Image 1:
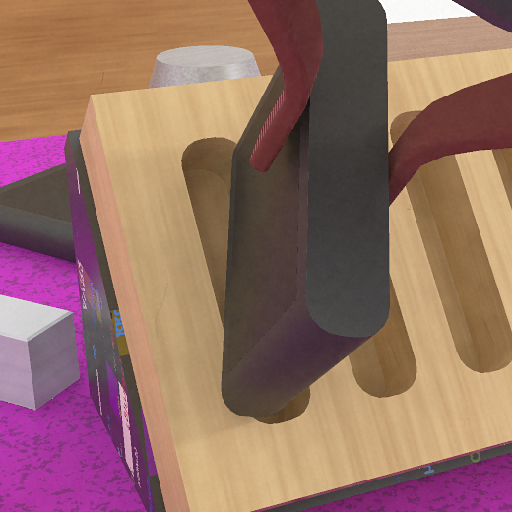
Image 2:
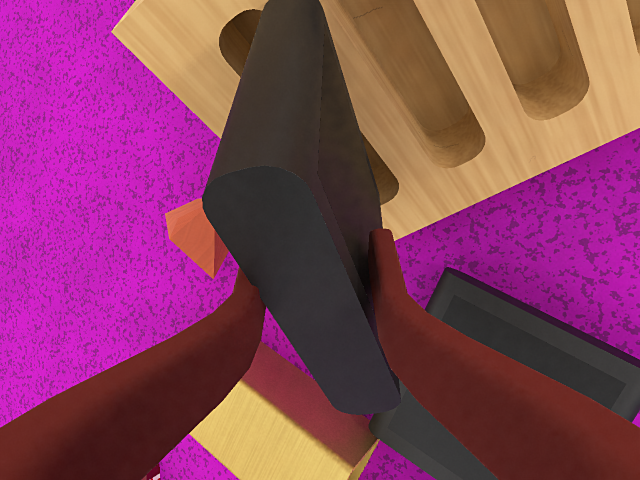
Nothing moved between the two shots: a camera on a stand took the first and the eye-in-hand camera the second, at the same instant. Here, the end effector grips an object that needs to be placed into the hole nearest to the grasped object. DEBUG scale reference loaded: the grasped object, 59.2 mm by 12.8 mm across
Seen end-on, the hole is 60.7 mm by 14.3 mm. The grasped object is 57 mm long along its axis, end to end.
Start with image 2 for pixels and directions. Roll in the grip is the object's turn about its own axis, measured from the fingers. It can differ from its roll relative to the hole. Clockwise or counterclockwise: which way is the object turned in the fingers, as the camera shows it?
counterclockwise
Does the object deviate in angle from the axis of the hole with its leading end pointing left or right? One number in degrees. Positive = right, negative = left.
+1
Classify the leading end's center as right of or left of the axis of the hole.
right
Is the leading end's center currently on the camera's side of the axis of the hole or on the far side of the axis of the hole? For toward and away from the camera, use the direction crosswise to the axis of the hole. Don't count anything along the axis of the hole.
camera's side
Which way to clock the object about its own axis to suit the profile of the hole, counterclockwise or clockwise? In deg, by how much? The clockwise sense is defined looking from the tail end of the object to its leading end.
18° counterclockwise
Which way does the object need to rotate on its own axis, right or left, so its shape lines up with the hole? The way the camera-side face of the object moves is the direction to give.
left
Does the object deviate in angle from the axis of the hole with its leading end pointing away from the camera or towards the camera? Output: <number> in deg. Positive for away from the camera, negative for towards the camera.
+1
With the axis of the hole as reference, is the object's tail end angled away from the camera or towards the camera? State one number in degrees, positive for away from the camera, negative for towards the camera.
-1
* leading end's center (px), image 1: (257, 271)
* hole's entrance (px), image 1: (244, 275)
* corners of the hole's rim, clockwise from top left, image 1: (175, 142), (240, 133), (317, 413), (249, 430)
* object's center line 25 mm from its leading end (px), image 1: (291, 226)
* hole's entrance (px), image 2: (320, 126)
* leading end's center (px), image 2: (329, 122)
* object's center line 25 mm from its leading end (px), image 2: (327, 189)
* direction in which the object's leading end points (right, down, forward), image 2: [0.02, -0.71, 0.71]
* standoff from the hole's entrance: 0.9 mm
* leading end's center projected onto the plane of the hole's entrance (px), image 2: (329, 120)
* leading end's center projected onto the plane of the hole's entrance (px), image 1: (256, 273)
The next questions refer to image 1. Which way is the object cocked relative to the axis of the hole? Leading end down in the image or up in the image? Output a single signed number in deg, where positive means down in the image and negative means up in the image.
+1
